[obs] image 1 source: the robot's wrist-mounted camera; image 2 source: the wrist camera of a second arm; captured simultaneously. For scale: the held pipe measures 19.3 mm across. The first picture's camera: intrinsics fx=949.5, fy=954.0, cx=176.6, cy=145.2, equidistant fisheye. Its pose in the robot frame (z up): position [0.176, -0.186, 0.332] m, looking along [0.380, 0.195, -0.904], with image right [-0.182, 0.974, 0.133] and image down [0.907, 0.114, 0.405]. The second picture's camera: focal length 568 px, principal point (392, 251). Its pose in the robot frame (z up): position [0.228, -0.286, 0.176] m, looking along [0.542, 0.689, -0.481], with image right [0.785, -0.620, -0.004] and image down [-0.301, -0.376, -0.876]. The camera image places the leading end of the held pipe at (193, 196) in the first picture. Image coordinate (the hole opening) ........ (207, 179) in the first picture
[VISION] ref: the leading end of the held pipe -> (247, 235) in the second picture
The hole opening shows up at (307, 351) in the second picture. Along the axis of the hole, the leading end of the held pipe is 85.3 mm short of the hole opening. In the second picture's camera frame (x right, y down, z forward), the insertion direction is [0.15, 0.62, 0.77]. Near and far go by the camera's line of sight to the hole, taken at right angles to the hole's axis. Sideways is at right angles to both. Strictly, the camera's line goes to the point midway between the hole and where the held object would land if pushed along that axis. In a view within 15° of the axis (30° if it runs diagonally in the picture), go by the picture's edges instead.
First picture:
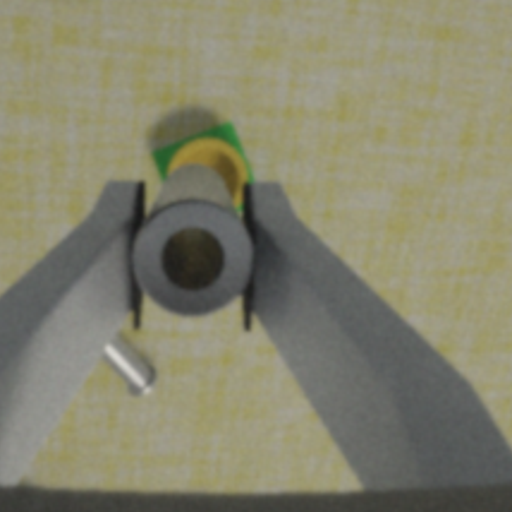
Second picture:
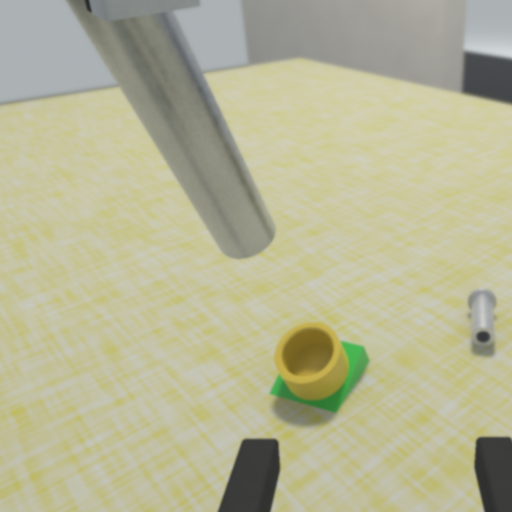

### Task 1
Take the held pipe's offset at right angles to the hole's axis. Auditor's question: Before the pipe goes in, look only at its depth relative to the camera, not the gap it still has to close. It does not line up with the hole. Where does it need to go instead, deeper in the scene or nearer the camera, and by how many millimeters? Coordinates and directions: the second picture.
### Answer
Deeper in the scene, 5.1 mm

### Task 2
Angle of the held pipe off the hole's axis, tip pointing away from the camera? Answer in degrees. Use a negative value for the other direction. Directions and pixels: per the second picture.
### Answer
0

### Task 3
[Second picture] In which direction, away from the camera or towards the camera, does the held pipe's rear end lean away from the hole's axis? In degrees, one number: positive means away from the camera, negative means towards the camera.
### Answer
0

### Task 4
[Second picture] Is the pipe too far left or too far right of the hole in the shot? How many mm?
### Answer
Right, 1.2 mm

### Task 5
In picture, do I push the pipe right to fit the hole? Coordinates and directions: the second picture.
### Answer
No
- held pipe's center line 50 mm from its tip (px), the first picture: (193, 214)
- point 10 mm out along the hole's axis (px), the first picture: (208, 181)
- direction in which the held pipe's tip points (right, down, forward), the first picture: [0.02, -0.03, 1.00]
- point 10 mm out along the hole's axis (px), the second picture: (300, 340)
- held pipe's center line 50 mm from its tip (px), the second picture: (179, 111)
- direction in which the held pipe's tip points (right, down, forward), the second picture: [0.15, 0.62, 0.77]
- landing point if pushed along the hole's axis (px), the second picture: (314, 358)
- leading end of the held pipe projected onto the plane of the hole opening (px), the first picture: (193, 178)

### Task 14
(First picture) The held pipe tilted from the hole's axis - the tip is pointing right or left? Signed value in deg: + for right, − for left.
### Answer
0

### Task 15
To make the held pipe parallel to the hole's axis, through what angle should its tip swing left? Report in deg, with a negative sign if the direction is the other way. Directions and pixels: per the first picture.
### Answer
0
